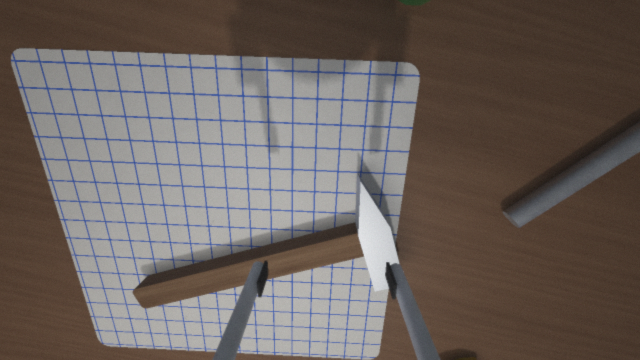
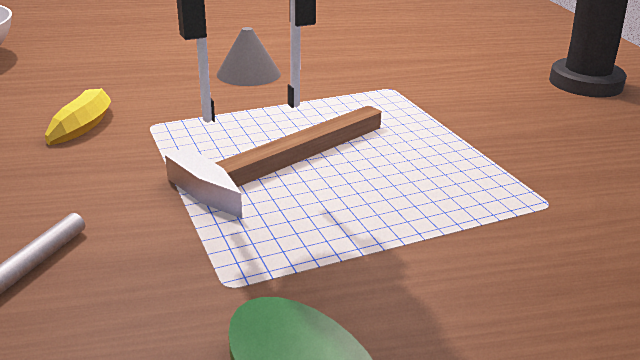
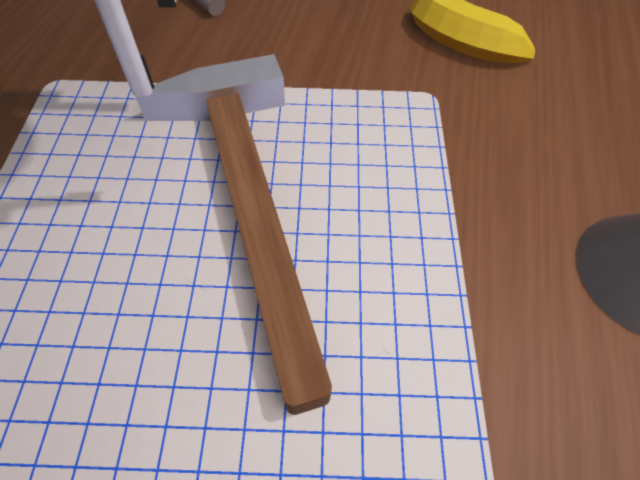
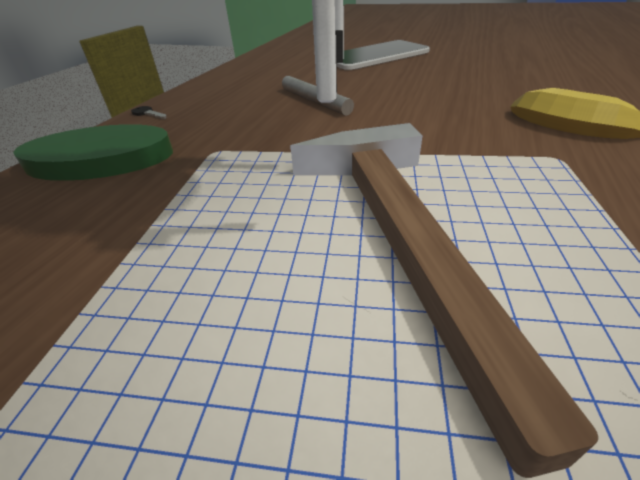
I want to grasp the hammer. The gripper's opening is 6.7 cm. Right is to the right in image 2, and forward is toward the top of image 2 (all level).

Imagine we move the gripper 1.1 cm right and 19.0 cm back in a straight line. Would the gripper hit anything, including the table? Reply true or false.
false
